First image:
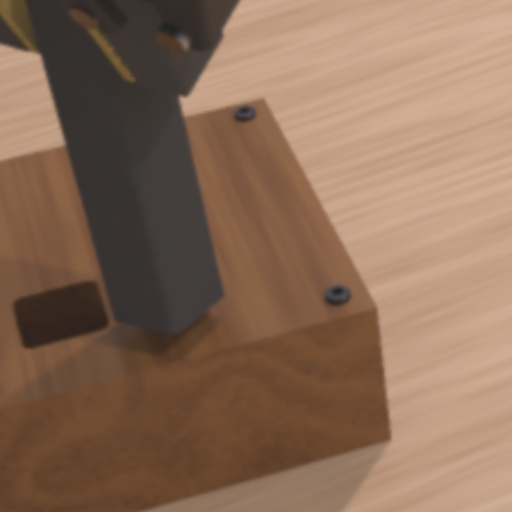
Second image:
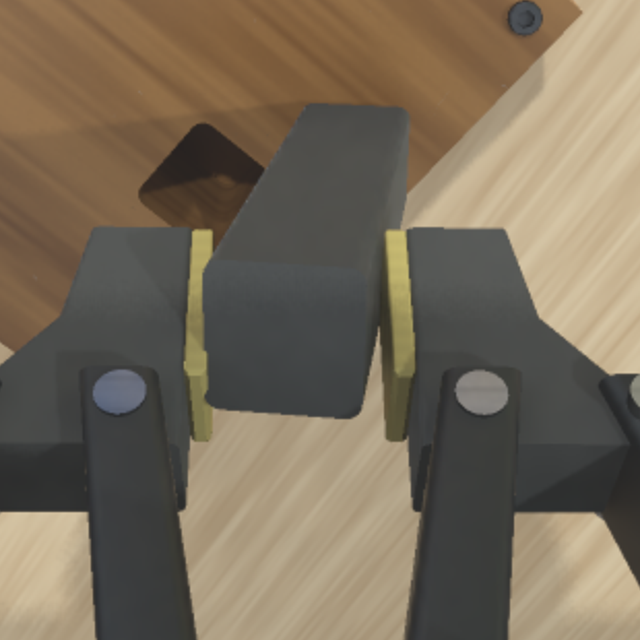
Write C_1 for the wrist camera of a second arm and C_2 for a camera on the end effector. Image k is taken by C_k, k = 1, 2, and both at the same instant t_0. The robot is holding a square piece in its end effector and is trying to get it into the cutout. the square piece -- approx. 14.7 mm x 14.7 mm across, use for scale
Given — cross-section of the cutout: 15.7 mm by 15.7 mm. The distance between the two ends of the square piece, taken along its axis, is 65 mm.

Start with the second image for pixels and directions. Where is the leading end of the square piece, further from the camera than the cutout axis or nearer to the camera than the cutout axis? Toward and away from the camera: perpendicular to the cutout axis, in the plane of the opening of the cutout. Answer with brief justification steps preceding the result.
The second image: leading end at [354, 157], cutout at [209, 191]
The first image: leading end at [169, 307], cutout at [60, 313]
Let g be the gap along the axis, d the offset away from the second image's camera, and s the offset to the right in the second image
s ≈ 19.8 mm
In the second image it looks -8.5 mm out along the axis: 0.38 g + 0.92 d - 0.13 s = -8.5
In the first image it looks -3.7 mm out along the axis: 0.8 g - 0.35 d - 0.48 s = -3.7
Solving: g = 3.8 mm, d = -8.0 mm
Final answer: Nearer

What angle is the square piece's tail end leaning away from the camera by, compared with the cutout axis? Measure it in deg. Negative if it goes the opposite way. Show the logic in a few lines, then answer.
If it were straight, the square piece would be seen about 20° from end-on
It's seen about 16° from end-on
Its tail end leans 20 - 16 = 4° nearer to the camera, so its leading end points further from the camera
Final answer: -4

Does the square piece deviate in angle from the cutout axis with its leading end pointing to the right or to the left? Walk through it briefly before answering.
Leading end at [354, 157]
50 mm back along its center line: [305, 282]
If it were straight, that would be at [367, 328]
The difference has a component of 65.3 px to the left
At about 9.87 px/mm, that's 65.3 / 9.87 = 6.6 mm
Its tail end leans asin(6.6 / 50) = 8° that way, so its leading end points to the right
Final answer: Right

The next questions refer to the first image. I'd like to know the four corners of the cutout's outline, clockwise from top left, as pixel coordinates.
[10, 299], [96, 278], [111, 328], [22, 351]

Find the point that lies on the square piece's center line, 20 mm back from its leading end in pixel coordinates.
[143, 203]

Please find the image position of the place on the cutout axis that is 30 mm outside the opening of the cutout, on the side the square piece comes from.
[18, 172]

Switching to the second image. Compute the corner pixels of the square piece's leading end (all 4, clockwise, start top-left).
[302, 102], [410, 107], [405, 211], [300, 206]

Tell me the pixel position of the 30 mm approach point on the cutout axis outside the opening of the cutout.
[191, 283]

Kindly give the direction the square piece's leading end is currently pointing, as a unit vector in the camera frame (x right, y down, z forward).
[0.15, -0.33, 0.93]

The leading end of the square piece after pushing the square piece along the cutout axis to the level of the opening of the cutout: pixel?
[353, 148]

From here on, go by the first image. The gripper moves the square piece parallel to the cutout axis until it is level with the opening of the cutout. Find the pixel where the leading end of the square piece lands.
[173, 323]

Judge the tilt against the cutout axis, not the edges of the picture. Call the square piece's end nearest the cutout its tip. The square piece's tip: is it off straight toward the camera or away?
Toward, by 9°.

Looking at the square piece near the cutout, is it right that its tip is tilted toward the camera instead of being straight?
Yes
